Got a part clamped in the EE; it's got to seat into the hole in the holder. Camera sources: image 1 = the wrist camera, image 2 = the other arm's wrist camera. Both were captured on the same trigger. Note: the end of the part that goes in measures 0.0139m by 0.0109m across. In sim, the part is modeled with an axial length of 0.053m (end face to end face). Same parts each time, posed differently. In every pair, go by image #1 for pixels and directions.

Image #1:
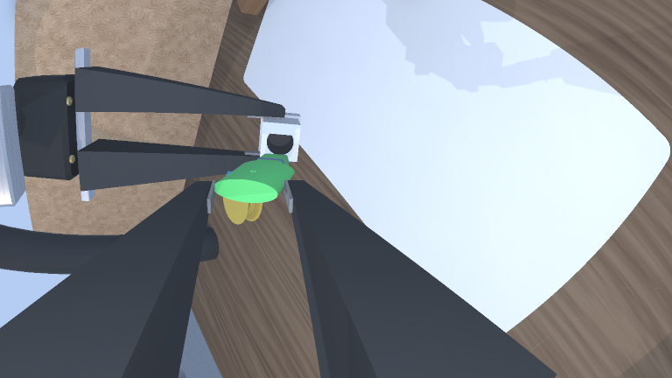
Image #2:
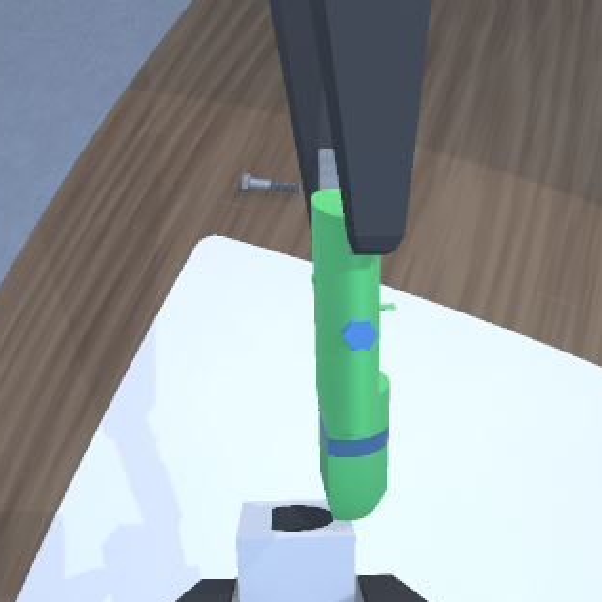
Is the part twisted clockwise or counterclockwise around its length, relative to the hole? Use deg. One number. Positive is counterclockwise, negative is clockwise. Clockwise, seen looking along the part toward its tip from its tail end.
+4.5
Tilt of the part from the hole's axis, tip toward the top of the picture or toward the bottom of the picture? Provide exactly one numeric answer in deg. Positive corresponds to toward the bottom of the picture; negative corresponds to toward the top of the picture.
+1.5
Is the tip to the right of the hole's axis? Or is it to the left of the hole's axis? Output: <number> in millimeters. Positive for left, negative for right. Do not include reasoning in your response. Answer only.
+1.2
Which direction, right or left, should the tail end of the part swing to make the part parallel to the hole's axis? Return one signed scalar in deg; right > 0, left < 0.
+14.6
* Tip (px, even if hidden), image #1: [277, 160]
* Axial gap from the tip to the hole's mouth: 2.4 mm

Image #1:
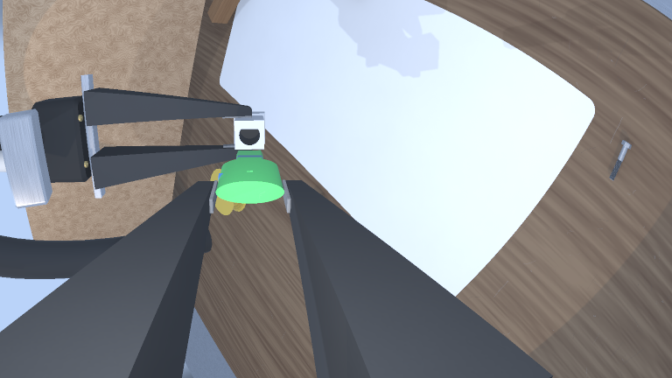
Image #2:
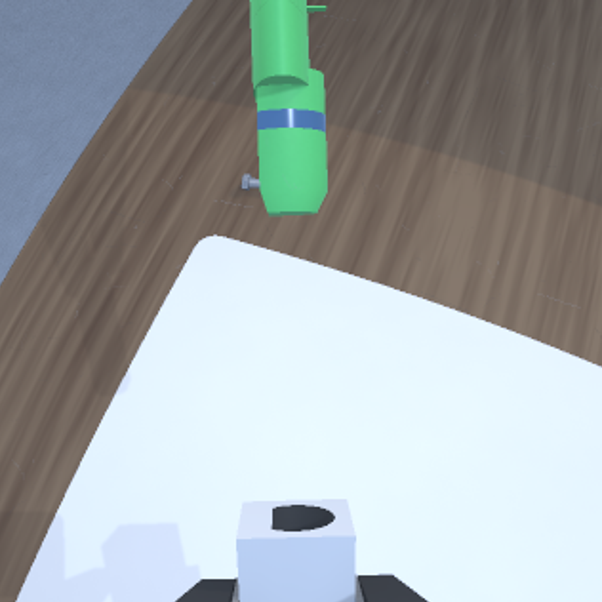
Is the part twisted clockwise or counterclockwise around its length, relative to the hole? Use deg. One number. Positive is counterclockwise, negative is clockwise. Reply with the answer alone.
0.0
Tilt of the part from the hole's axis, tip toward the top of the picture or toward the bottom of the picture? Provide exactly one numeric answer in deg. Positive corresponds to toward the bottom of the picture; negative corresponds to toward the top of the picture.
0.0
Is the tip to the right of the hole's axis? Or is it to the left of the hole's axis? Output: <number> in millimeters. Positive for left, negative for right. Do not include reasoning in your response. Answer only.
0.0
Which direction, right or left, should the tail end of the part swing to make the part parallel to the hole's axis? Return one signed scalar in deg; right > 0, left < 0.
0.0
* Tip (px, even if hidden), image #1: [249, 155]
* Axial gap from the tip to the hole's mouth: 52.9 mm

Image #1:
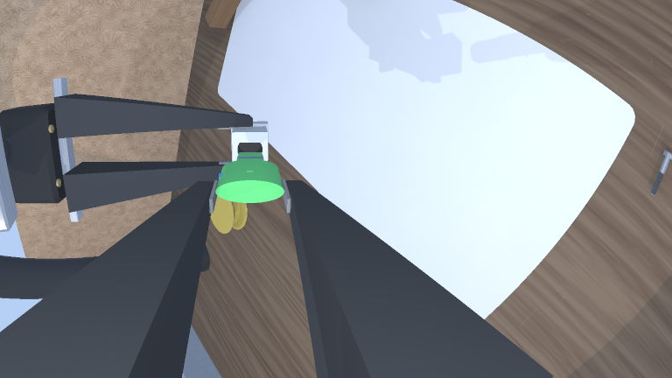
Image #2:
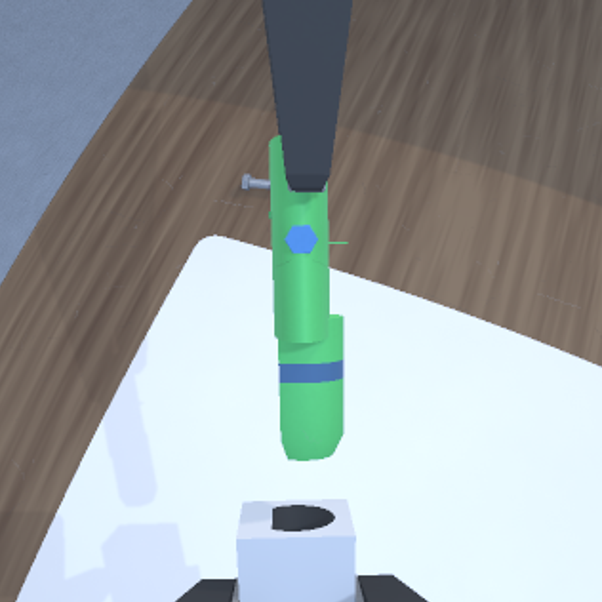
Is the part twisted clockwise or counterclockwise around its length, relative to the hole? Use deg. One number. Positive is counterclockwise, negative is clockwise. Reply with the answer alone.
-0.1
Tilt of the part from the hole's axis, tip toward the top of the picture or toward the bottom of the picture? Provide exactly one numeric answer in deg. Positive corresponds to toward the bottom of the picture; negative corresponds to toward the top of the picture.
-0.4
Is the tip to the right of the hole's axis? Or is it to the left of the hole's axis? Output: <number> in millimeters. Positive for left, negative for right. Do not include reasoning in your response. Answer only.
-0.2
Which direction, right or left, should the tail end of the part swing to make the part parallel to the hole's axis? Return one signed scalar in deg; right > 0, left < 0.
+0.4
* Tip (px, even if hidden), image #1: [250, 157]
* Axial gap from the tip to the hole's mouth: 11.8 mm
